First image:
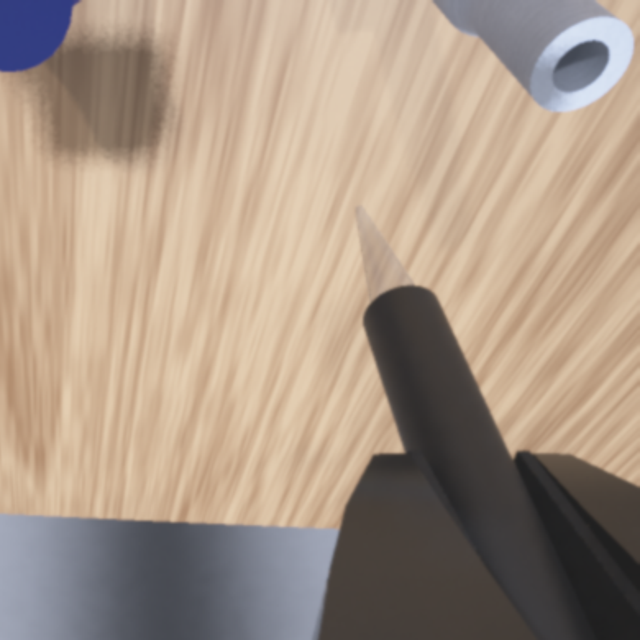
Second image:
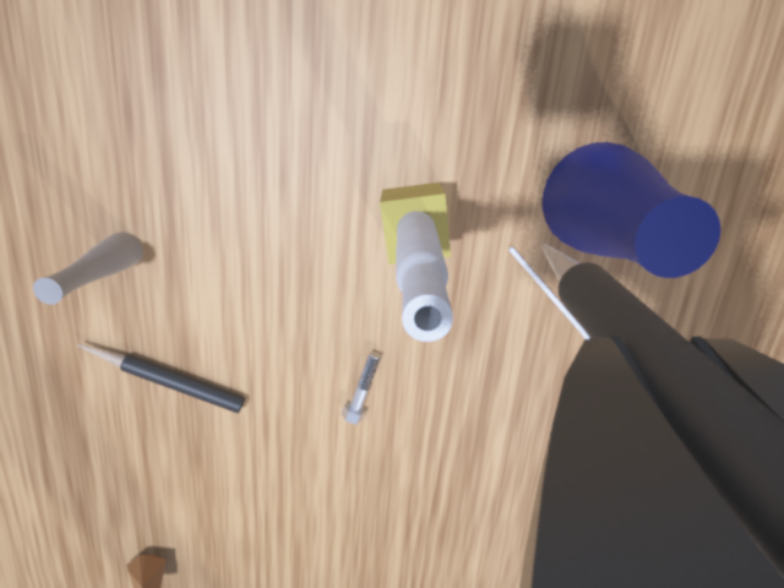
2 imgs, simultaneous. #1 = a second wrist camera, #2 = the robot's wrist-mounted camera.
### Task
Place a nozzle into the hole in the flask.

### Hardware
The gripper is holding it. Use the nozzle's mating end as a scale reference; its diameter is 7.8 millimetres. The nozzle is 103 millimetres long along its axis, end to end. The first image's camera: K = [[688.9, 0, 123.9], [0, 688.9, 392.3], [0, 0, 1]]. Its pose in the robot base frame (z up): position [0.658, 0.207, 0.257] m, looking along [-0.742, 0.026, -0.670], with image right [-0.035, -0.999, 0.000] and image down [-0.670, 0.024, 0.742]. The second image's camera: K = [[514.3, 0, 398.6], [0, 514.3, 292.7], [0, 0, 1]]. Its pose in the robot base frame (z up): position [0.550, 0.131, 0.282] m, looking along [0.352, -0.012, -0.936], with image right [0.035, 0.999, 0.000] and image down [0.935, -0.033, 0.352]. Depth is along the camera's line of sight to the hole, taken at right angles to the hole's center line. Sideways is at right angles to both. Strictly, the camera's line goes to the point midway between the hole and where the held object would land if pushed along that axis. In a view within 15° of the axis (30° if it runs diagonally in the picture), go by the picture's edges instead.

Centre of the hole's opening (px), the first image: (580, 66)
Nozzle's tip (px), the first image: (359, 209)
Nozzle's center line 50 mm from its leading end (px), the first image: (442, 420)
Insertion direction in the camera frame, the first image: [0.00, -0.74, 0.67]
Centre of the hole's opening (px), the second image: (427, 318)
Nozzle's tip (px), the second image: (544, 246)
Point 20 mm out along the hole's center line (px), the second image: (431, 350)
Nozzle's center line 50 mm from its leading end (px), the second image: (626, 330)
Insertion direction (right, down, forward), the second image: [0.00, -0.35, 0.94]
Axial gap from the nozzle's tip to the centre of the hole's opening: 5 mm
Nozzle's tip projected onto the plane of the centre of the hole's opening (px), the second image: (540, 241)
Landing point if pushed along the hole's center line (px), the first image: (353, 194)
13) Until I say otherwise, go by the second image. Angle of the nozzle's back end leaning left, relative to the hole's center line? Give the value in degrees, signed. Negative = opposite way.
0
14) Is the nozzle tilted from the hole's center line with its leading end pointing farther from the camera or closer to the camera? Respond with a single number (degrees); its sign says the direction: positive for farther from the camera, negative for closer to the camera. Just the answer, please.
-2
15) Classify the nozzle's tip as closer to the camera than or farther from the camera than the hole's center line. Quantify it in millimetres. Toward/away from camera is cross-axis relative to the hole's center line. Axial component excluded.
Closer, 7 mm
